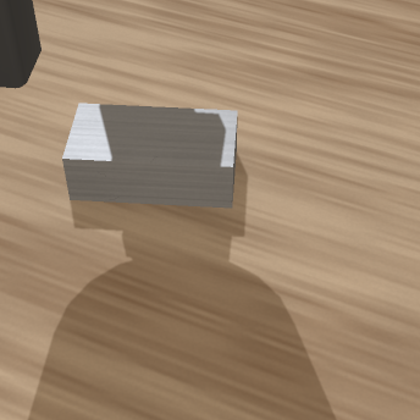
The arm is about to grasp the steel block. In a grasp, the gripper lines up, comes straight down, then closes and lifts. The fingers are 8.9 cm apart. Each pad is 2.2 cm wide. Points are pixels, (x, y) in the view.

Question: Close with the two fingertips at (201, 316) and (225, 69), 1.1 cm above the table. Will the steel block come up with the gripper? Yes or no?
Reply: Yes
